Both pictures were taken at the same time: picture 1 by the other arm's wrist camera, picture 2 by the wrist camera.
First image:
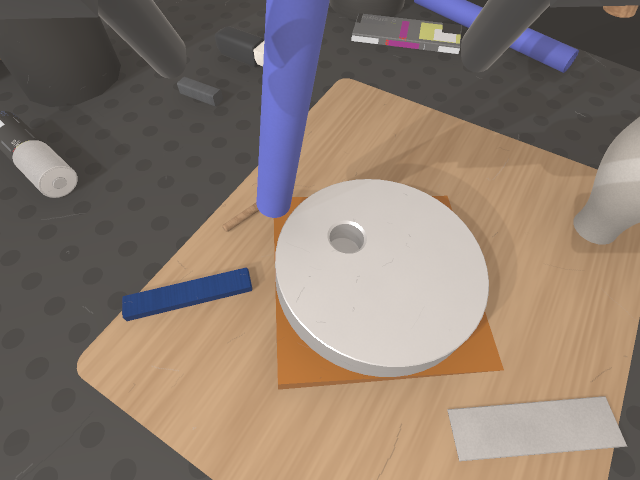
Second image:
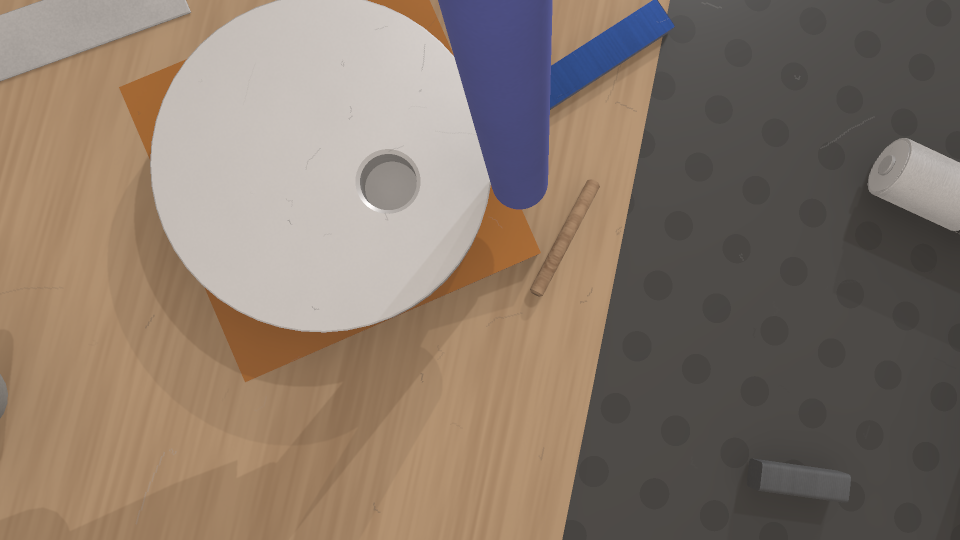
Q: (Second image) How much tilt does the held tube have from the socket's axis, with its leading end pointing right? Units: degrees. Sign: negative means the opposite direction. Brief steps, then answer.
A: Leading end at (519, 181)
50 mm back along its center line: (512, 129)
If it were straight, that would be at (537, 147)
The difference has a component of 24.6 px left
At about 4.38 px/mm, that's 24.6 / 4.38 = 5.6 mm
Its tail end leans asin(5.6 / 50) = 6° that way, so its leading end points right
=> 6
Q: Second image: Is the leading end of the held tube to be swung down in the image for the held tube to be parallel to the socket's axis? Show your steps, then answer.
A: Leading end at (519, 181)
50 mm back along its center line: (512, 129)
If it were straight, that would be at (537, 147)
The difference has a component of 18.5 px up in the image
At about 4.36 px/mm, that's 18.5 / 4.36 = 4.2 mm
Its tail end leans asin(4.2 / 50) = 5° that way, so its leading end points down in the image
=> no
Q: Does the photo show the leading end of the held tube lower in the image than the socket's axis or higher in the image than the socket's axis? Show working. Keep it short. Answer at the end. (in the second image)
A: Leading end at (519, 181), socket at (388, 181)
Gap along the axis ≈ 6.2 mm
Pushed straight in, it lands at (518, 184)
Its miss has a component of 3.0 px down in the image
Scale that way ≈ 3.31 px/mm
Offset = 3.0 / 3.31 = 0.9 mm
=> lower
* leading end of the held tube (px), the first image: (273, 203)
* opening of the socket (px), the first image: (347, 236)
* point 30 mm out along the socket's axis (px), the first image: (357, 197)
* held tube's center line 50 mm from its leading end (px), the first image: (281, 134)
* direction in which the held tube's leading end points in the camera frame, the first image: [-0.16, 0.44, 0.88]
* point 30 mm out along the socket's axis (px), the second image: (377, 163)
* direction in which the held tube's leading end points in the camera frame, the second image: [0.08, 0.13, 0.99]
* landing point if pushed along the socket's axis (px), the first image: (273, 210)
